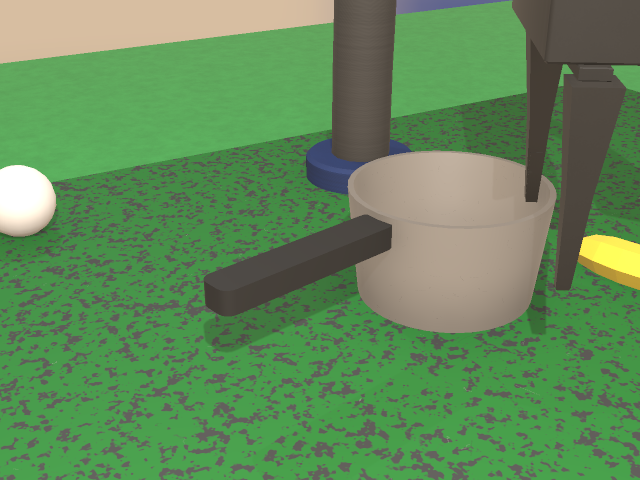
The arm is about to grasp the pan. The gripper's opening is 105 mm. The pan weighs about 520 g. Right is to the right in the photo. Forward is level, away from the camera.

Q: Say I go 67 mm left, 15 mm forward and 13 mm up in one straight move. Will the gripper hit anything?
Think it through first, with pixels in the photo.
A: Path of the gripper's tip: [544, 240] to [419, 207]
Height above the table: 62 mm to 75 mm
Nothing is in the way.
Answer: No
